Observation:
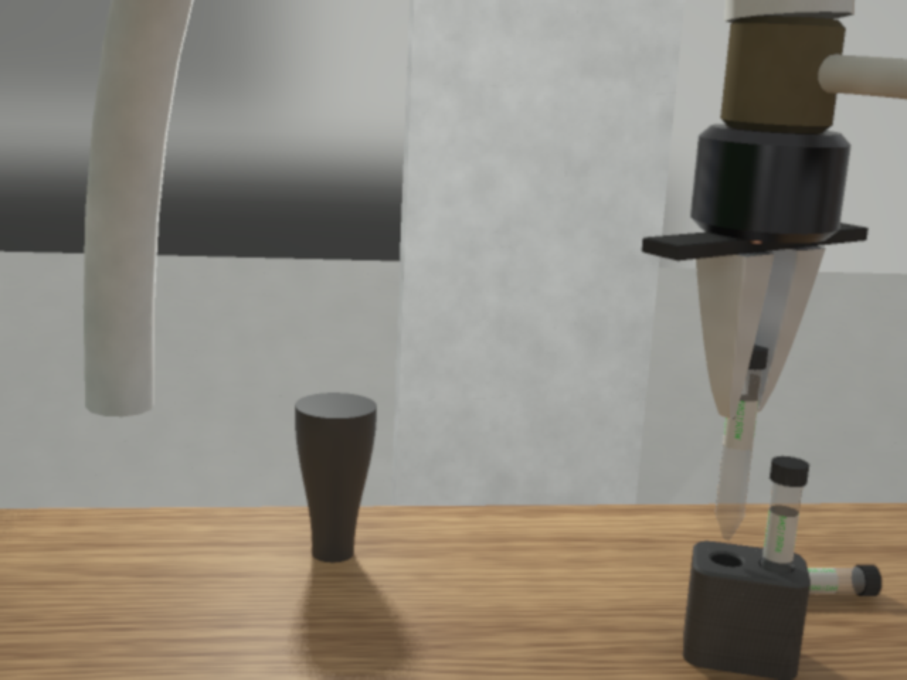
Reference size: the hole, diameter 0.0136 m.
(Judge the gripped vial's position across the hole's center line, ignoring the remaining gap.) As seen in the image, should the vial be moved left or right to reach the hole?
Right

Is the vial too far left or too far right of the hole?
left

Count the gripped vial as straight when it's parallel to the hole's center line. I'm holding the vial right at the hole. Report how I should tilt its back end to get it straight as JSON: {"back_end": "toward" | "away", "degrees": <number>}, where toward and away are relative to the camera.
{"back_end": "toward", "degrees": 3.1}

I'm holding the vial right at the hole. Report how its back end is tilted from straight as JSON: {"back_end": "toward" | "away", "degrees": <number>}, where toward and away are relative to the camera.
{"back_end": "away", "degrees": 3.1}
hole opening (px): (727, 558)
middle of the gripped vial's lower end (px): (726, 538)
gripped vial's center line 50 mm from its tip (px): (739, 427)
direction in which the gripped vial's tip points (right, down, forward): [-0.06, 0.98, 0.20]
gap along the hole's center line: 8.8 mm
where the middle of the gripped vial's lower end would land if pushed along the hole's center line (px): (724, 557)
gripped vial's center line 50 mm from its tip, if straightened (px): (740, 429)
